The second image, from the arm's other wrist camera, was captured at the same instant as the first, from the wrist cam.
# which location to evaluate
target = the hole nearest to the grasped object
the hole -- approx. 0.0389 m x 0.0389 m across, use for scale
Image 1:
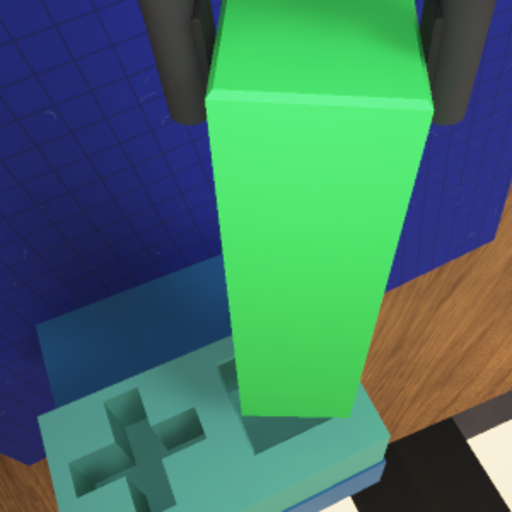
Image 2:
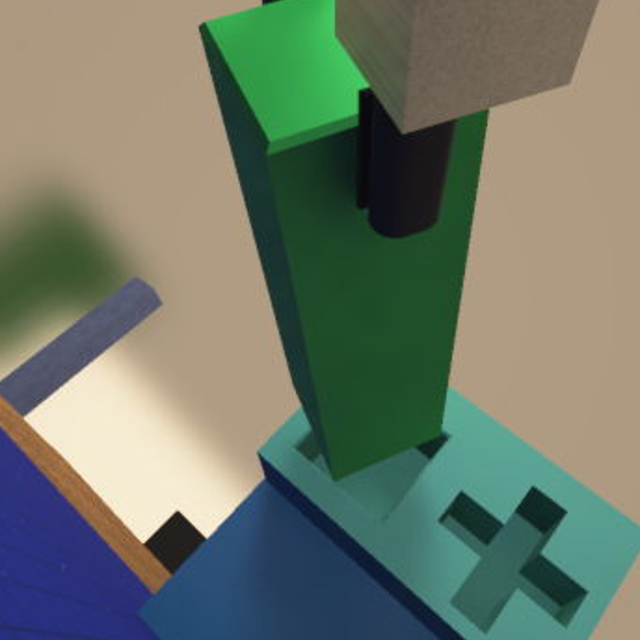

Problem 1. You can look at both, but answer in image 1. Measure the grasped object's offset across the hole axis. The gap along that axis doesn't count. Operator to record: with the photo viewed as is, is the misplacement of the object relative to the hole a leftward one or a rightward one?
Rightward
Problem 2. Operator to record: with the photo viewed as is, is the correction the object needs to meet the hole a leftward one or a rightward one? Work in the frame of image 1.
Leftward
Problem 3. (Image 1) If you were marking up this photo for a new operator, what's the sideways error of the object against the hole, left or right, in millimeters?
Right, 6.5 mm
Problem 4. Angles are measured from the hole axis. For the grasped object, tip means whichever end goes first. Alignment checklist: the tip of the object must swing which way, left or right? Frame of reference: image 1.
right
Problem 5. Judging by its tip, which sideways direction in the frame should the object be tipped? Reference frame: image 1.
Right
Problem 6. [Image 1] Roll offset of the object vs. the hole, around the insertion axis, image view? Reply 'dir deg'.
cw 26
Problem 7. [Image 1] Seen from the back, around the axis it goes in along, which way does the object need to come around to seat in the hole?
Counterclockwise
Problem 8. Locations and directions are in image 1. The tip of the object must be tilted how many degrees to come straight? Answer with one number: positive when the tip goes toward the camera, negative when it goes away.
-2°
